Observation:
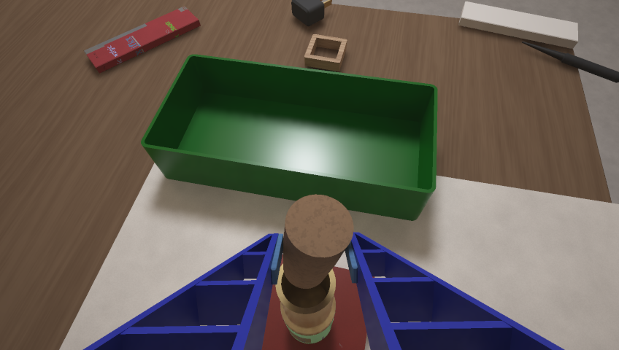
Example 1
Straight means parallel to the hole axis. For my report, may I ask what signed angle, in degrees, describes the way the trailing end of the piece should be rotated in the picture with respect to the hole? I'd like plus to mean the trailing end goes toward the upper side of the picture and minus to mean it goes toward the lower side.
-3°
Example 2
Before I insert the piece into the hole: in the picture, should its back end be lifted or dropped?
Dropped
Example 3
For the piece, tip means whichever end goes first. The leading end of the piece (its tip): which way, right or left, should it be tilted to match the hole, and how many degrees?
Right, 8°
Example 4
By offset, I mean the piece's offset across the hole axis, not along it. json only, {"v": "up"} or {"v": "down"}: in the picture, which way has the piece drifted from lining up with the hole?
{"v": "up"}
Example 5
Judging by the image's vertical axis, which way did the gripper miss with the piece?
Up
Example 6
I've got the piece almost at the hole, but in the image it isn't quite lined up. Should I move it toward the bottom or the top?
bottom
